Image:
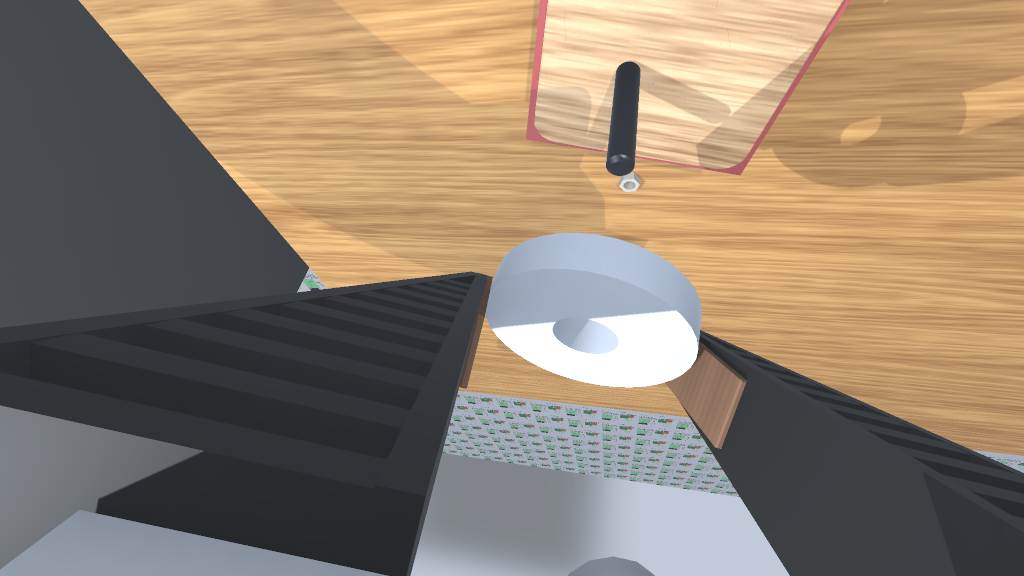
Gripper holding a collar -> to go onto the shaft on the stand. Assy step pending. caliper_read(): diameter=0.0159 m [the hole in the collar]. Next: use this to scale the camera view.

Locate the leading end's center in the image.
[593, 302]
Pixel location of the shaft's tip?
[619, 168]
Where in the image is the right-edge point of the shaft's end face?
[629, 169]
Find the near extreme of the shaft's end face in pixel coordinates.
[620, 161]
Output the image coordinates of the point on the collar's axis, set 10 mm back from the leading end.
[585, 335]
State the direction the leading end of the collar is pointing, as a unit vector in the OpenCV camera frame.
[0.29, -0.79, 0.54]
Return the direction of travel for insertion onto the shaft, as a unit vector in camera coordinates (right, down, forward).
[0.18, -0.83, 0.53]
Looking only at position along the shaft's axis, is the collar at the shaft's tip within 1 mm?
no
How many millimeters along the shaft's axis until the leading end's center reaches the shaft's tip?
50 mm
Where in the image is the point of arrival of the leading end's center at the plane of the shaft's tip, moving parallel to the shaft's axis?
[608, 162]
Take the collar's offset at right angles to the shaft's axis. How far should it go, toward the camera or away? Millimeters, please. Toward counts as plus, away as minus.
-2 mm
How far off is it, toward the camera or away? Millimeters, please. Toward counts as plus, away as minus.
+2 mm
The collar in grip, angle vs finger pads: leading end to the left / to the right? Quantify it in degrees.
7° right
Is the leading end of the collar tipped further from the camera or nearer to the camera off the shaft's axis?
further
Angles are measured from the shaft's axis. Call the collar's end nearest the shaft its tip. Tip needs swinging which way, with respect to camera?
Toward the camera.
